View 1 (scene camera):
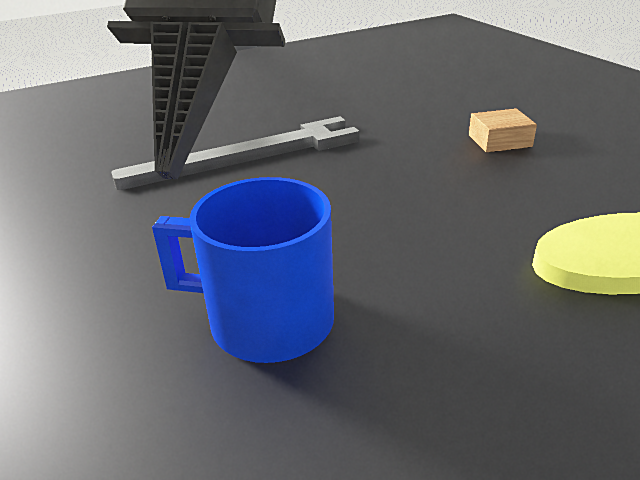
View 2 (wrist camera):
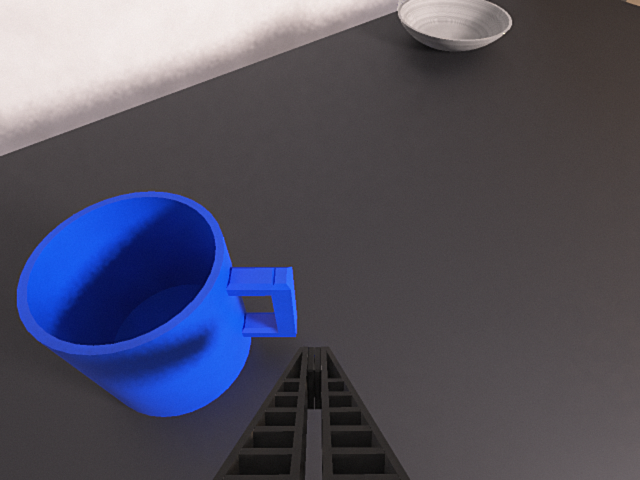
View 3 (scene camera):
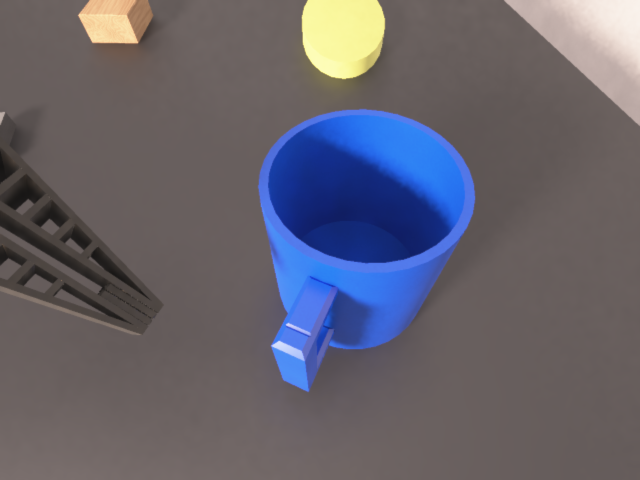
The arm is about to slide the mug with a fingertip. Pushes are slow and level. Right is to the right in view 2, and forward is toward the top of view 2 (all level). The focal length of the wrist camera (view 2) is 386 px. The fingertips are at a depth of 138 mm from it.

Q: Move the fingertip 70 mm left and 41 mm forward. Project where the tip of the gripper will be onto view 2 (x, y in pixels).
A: (150, 269)

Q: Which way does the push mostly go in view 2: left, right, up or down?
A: left

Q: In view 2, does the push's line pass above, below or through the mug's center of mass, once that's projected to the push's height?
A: Through it

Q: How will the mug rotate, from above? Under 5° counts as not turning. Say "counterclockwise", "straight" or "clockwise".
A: straight

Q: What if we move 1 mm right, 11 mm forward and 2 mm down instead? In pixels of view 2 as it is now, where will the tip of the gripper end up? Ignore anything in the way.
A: (318, 339)

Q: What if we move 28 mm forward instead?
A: (315, 296)

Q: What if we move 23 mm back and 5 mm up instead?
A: (313, 431)

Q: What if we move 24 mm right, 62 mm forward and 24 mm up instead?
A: (372, 193)

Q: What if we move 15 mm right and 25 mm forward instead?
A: (354, 302)

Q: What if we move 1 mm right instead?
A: (317, 364)
